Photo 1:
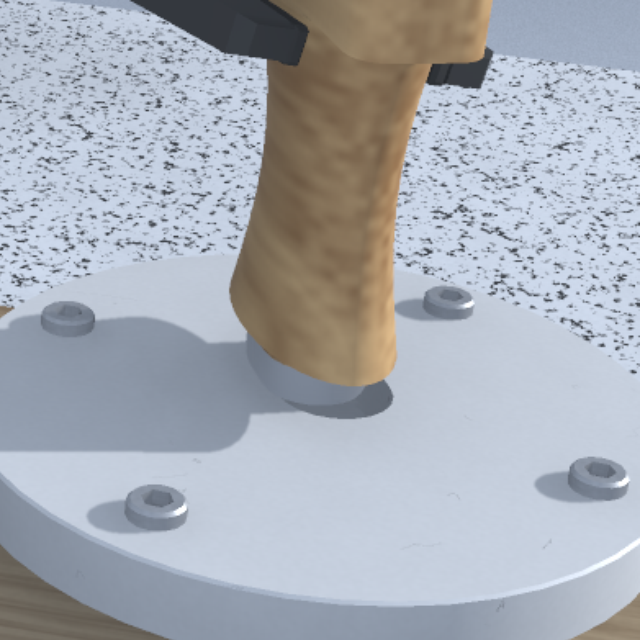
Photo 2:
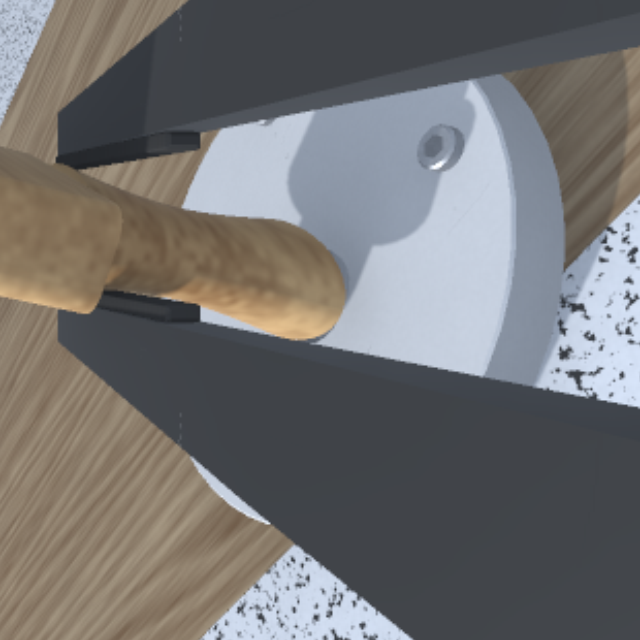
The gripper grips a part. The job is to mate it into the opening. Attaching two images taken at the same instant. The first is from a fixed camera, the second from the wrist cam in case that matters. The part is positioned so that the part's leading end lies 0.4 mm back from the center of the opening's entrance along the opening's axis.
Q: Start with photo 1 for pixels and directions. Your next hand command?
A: Shift the part 3 mm right and 1 mm closer to the camera. Then slide it straight in.
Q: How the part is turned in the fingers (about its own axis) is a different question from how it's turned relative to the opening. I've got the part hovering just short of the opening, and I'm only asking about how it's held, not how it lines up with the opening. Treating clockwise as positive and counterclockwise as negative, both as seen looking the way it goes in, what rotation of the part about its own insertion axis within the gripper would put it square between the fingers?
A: -15°
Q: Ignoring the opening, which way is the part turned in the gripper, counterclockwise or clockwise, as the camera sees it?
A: It's turned clockwise in the gripper.
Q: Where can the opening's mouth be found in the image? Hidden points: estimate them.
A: (326, 379)
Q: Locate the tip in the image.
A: (304, 371)
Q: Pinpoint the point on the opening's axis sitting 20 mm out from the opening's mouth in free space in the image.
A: (347, 215)
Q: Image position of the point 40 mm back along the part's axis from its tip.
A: (346, 28)
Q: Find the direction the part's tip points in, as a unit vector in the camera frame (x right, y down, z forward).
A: [-0.07, 0.88, 0.46]
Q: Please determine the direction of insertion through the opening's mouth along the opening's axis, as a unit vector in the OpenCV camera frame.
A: [-0.07, 0.88, 0.46]
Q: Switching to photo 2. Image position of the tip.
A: (312, 284)
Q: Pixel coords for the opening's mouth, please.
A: (303, 294)
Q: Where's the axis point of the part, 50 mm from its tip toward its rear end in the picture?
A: (10, 213)
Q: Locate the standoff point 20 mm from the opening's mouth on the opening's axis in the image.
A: (190, 268)
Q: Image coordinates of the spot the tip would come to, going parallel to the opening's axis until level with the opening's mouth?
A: (314, 285)
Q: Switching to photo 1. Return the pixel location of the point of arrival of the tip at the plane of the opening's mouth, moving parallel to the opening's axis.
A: (304, 374)
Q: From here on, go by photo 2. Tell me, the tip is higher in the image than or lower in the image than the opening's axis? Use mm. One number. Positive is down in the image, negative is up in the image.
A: -2
